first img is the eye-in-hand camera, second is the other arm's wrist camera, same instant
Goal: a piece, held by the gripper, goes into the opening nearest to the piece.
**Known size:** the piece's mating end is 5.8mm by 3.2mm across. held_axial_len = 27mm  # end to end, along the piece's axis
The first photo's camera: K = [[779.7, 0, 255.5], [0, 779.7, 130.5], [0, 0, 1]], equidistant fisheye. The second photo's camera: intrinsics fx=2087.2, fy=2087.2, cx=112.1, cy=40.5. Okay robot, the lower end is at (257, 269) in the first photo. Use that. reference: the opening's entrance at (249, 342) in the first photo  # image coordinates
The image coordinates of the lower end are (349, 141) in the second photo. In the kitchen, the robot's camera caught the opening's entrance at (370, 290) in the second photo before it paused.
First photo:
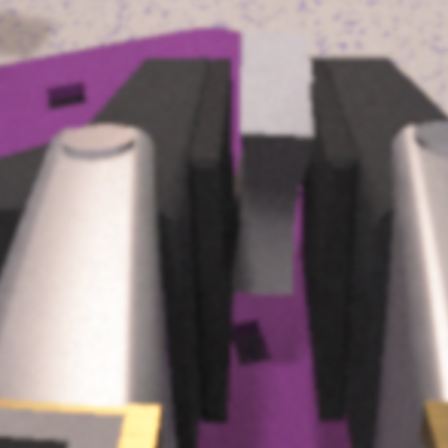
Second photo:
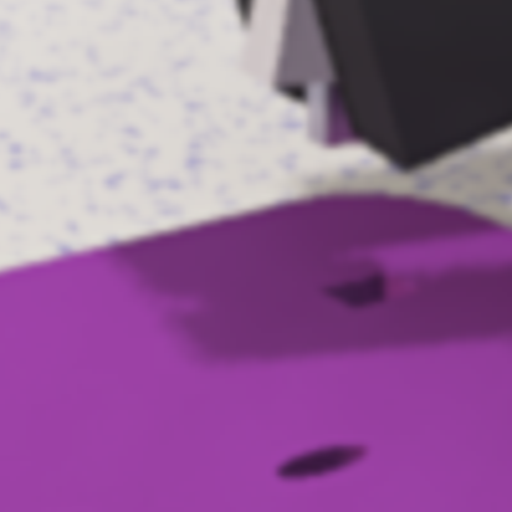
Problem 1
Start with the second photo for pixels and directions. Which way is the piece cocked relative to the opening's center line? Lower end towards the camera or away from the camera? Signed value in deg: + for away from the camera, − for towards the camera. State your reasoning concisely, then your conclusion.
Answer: Lower end at (349, 141)
10 mm back along its center line: (352, 13)
If it were straight, that would be at (356, 16)
The difference has a component of 4.1 px away from the camera
At about 3.67 px/mm, that's 4.1 / 3.67 = 1.1 mm
Its back end leans asin(1.1 / 10) = 6° that way, so its lower end points towards the camera
=> -6
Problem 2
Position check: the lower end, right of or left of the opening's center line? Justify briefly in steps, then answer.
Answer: Lower end at (349, 141), opening at (370, 290)
Gap along the axis ≈ 11.9 mm
Pushed straight in, it lands at (341, 284)
Its miss has a component of 29.1 px left
Scale that way ≈ 12.86 px/mm
Offset = 29.1 / 12.86 = 2.3 mm
=> left
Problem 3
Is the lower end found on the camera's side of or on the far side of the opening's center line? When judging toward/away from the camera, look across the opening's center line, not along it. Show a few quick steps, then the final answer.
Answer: The second photo: lower end at (349, 141), opening at (370, 290)
The first photo: lower end at (257, 269), opening at (249, 342)
Let g be the gap along the axis, d the offset away from the second photo's camera, and s the offset to the right in the second photo
s ≈ -2.3 mm
In the second photo it looks 11.2 mm out along the axis: 0.92 g + 0.4 d = 11.2
In the first photo it looks 1.8 mm across the axis (right is positive): 0.84 d - 0.54 s = 1.8
Solving: g = 11.9 mm, d = 0.7 mm
=> far side
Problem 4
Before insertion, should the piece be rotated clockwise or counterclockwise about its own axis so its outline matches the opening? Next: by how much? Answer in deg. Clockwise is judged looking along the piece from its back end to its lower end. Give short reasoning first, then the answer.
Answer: Across its lower end, its midline runs from (315, 144) to (383, 138)
Matched to the opening, that would run from (320, 146) to (378, 136)
So it's rolled about 14° clockwise
=> counterclockwise, 14°
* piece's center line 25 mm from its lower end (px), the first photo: (275, 94)
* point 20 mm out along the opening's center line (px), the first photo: (238, 231)
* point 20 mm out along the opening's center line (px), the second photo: (385, 45)
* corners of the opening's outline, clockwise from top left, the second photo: (320, 290), (385, 272), (419, 290), (354, 308)
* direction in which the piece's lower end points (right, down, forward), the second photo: [0.00, 0.98, 0.18]
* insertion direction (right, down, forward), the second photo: [-0.02, 0.96, 0.29]
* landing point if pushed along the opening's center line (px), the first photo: (262, 331)
